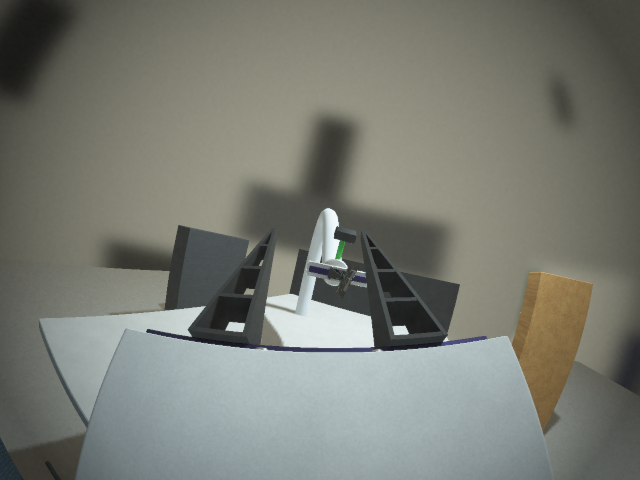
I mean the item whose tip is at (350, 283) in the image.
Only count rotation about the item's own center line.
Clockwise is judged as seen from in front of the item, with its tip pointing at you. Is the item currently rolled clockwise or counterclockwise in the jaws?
Clockwise
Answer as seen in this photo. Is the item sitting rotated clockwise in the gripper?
Yes
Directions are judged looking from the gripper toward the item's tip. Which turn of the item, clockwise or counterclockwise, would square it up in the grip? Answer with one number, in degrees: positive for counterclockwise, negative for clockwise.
-15
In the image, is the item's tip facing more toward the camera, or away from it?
Toward
